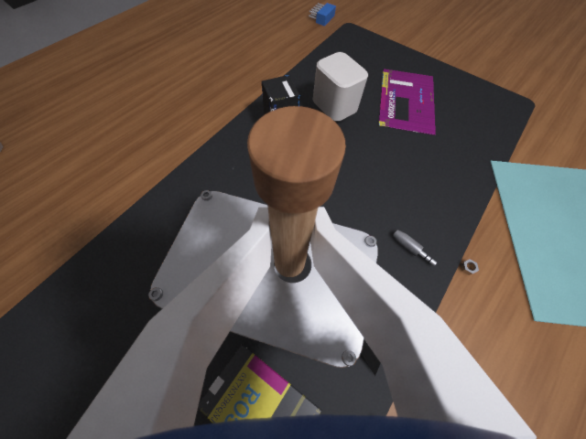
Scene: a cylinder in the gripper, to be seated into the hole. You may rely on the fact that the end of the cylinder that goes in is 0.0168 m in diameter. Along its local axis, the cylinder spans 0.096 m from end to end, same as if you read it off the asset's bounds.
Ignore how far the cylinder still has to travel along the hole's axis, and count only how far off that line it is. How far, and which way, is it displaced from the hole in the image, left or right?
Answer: 2 mm left
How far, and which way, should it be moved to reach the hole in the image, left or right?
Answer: 2 mm right
